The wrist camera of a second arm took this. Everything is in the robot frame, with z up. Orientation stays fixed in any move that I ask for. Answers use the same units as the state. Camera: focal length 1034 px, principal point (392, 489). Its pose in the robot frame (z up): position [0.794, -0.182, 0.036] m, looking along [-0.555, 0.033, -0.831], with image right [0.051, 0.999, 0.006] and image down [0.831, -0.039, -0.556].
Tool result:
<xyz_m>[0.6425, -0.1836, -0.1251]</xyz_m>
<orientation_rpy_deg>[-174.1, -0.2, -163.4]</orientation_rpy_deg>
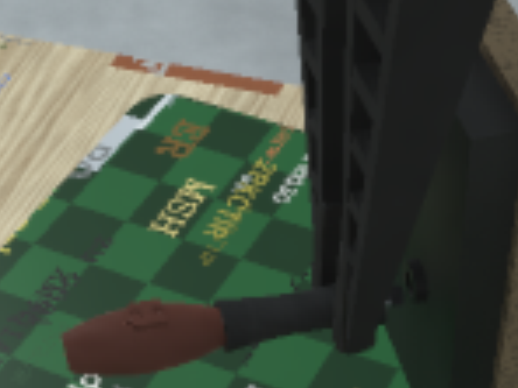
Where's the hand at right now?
[0.6425, -0.1836, -0.1251]

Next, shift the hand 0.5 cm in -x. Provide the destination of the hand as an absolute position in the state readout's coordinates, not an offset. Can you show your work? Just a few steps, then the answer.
Now at [0.6425, -0.1836, -0.1251]
Move by [-0.0050, 0.0000, 0.0000]
x: 0.6425 - 0.0050 = 0.6375
y: -0.1836 + 0.0000 = -0.1836
z: -0.1251 + 0.0000 = -0.1251
=> [0.6375, -0.1836, -0.1251]
